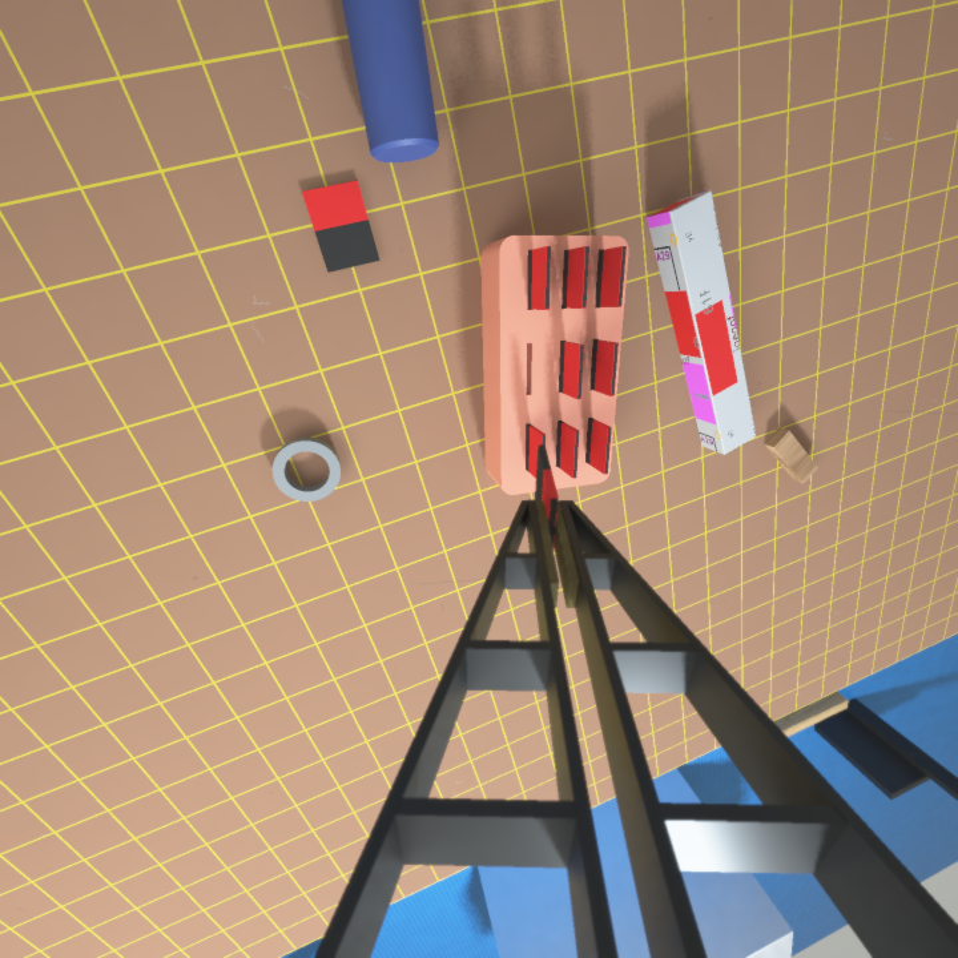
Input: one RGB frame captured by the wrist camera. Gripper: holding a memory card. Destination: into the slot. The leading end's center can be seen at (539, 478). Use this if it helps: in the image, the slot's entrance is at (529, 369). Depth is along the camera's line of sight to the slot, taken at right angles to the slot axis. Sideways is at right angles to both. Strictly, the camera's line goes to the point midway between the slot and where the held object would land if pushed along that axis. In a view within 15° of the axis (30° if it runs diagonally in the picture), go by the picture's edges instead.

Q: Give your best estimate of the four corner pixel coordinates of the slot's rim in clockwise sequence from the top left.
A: (527, 342), (532, 342), (531, 394), (526, 395)

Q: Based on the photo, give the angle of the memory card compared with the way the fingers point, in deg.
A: 0°

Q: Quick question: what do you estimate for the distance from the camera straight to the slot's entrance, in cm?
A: 22.9 cm

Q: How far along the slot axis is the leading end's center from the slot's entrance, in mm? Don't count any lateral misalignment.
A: 82.5 mm

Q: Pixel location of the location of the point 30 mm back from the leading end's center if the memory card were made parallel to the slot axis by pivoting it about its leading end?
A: (583, 518)

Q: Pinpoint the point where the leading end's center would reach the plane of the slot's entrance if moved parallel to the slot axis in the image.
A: (473, 419)

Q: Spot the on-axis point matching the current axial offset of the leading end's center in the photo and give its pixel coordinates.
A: (624, 404)

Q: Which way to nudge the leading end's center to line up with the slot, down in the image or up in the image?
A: up

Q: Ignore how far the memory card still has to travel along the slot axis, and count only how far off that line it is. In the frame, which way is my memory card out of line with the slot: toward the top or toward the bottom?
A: bottom

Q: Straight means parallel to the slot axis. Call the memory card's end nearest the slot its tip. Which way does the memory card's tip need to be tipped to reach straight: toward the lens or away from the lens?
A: Toward the lens, by 11°.

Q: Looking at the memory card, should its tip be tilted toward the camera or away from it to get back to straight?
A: toward

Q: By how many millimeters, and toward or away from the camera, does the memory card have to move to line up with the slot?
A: 12.0 mm away from the camera.

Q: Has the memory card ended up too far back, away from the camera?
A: No

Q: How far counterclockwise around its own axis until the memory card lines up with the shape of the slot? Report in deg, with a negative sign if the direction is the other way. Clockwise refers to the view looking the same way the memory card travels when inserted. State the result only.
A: 0

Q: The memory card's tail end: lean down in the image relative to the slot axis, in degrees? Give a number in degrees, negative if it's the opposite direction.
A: 15

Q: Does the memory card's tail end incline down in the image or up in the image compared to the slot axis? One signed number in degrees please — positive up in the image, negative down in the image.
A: -15
